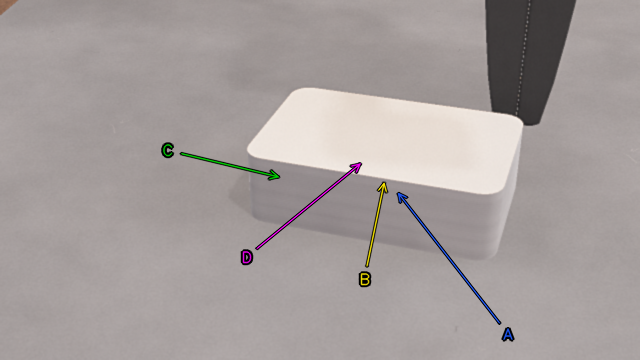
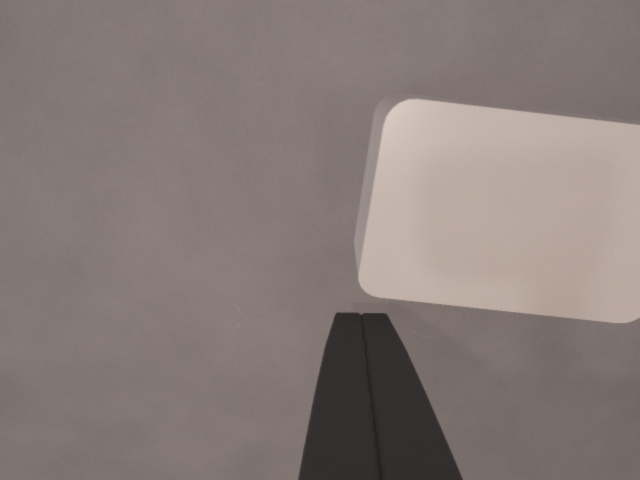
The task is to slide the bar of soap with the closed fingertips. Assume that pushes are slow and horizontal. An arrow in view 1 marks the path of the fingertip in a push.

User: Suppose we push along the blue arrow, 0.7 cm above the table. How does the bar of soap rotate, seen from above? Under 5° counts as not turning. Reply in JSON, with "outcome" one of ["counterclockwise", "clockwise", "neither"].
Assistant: {"outcome": "counterclockwise"}
